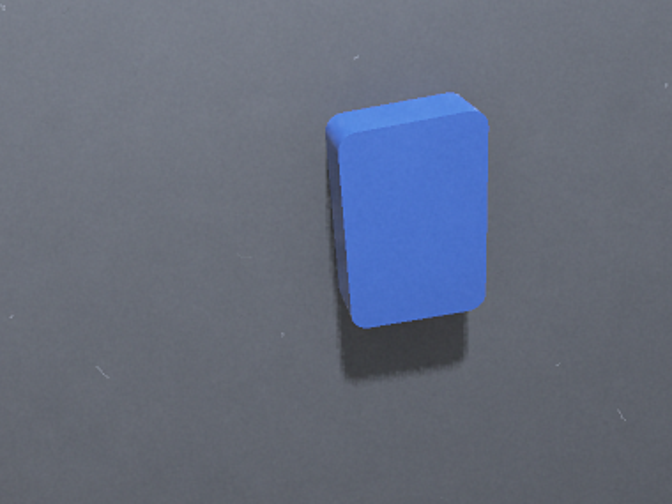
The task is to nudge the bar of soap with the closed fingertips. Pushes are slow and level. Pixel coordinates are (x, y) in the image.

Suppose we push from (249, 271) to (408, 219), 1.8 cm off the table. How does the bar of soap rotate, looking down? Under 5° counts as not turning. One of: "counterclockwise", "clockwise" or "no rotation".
no rotation

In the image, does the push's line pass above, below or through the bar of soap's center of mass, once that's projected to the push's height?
Through it

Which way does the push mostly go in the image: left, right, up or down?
right
